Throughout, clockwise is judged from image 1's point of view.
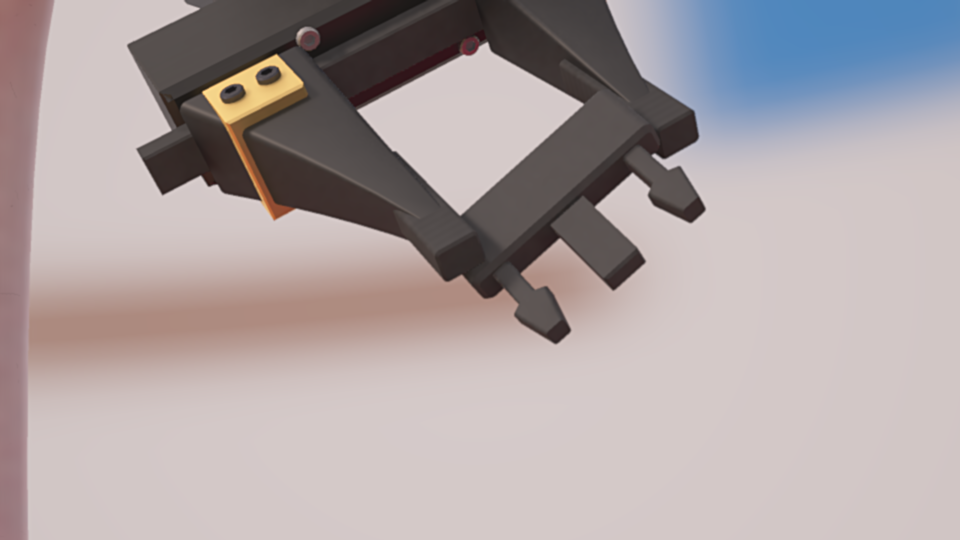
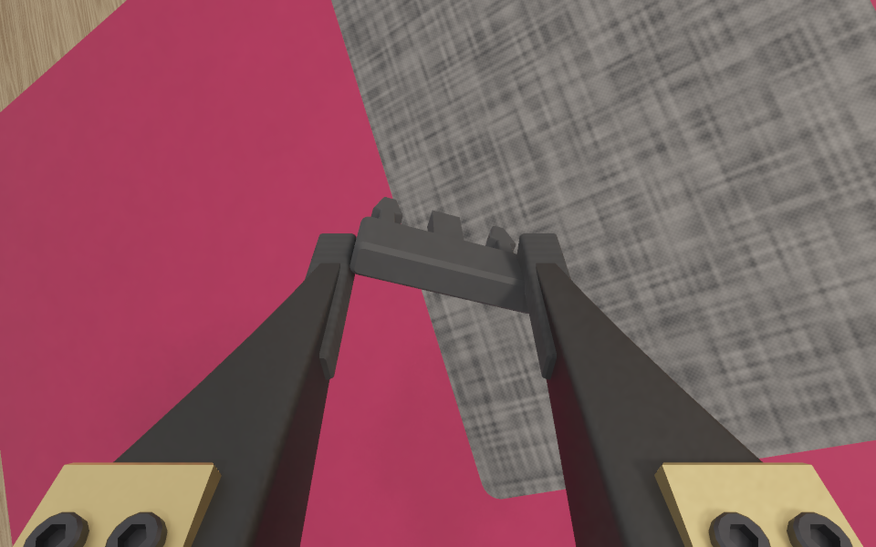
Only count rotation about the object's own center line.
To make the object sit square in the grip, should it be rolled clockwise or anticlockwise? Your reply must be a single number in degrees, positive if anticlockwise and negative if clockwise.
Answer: -17
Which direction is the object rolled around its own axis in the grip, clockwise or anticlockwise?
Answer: anticlockwise
